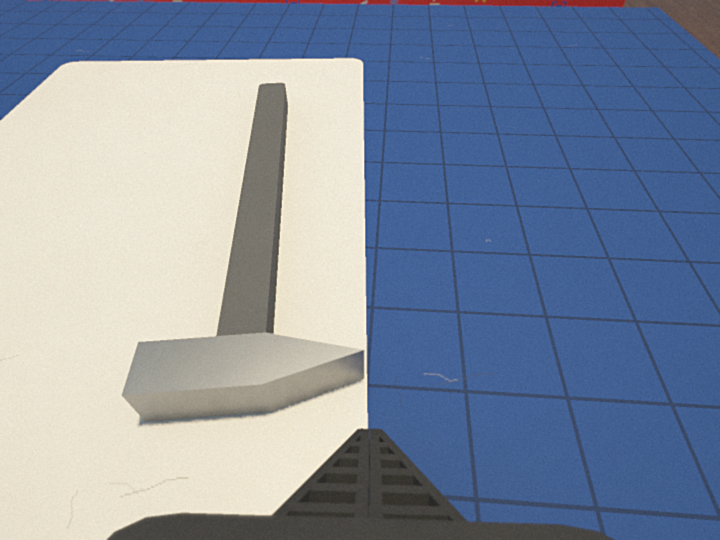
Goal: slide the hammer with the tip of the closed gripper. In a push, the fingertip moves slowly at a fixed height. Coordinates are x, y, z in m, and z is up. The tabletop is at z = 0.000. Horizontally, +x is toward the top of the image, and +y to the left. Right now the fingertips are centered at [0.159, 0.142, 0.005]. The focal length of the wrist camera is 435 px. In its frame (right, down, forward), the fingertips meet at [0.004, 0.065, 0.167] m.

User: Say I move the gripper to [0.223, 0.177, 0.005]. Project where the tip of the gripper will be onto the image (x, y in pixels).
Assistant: [295, 308]

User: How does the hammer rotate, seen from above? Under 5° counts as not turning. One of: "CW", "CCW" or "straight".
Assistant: CCW
